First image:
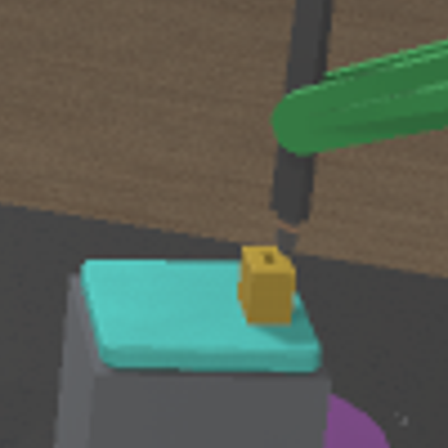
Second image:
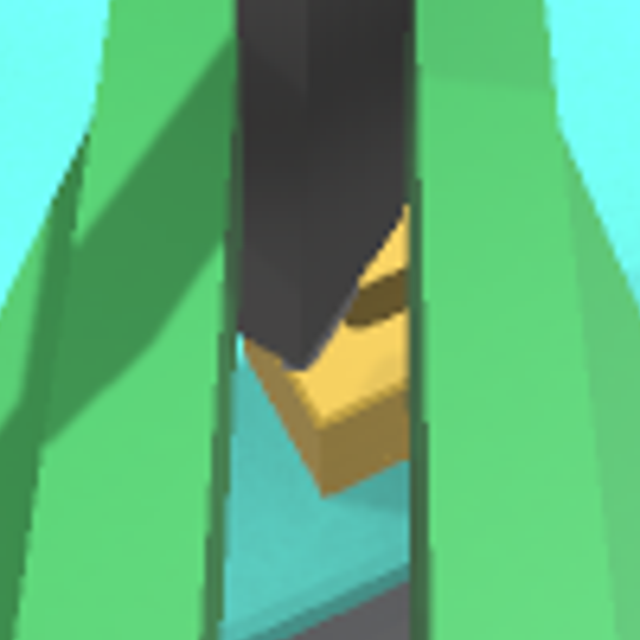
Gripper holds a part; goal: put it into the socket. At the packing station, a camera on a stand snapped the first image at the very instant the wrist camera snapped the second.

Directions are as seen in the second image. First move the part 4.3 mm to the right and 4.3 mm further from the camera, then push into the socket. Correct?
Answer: No. Tilt the part's top 2.2° to the left, pivoting on its tip. Twist it 31.8° clockwise, as seen from its top. Then make that move, and guide it straight in.

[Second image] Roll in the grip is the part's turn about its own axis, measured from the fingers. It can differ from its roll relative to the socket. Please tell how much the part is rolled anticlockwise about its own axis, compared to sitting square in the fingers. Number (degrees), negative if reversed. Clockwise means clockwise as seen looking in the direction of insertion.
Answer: -30.4
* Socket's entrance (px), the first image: (269, 258)
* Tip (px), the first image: (284, 255)
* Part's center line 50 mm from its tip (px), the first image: (309, 43)
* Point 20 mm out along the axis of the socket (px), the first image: (278, 177)
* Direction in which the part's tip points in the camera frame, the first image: [-0.10, 0.94, 0.32]
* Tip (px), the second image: (319, 346)
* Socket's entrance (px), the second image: (400, 290)
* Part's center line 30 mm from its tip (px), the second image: (327, 96)
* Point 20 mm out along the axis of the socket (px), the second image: (399, 136)
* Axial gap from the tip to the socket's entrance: 3.4 mm
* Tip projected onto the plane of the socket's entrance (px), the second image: (321, 368)
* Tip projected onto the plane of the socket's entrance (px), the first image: (282, 269)

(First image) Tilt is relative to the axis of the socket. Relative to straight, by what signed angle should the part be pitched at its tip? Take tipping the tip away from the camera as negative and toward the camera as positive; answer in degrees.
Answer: -2.2°

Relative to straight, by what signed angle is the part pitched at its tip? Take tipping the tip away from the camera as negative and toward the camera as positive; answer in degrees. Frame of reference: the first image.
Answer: +2.2°
